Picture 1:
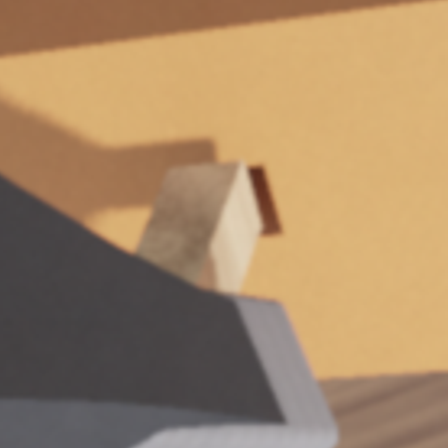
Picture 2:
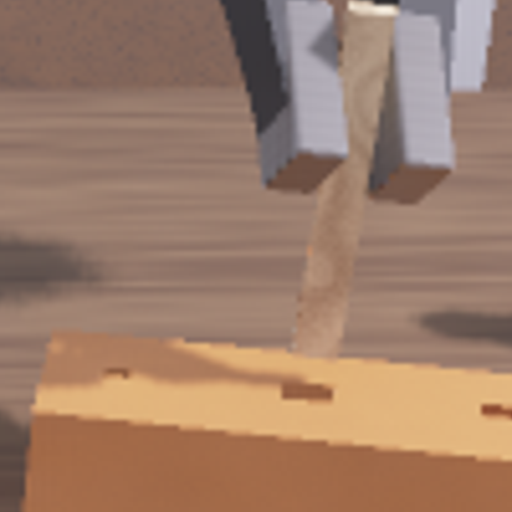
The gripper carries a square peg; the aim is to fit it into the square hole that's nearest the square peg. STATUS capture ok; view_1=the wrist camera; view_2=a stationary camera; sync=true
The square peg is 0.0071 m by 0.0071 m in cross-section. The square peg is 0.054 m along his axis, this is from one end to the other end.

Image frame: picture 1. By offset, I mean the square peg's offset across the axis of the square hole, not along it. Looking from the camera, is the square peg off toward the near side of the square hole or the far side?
Near side

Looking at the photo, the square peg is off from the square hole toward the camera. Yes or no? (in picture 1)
Yes

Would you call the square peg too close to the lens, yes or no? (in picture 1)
Yes

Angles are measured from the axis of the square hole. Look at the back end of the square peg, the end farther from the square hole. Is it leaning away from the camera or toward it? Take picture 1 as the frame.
Toward it

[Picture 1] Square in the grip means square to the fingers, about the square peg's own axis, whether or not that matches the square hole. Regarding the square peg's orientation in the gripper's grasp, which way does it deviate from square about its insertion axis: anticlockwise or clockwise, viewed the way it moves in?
Clockwise

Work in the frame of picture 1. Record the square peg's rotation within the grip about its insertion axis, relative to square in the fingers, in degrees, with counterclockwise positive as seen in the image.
-25°

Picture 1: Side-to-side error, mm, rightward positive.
-2 mm

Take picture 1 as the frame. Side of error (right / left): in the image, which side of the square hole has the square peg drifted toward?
Left
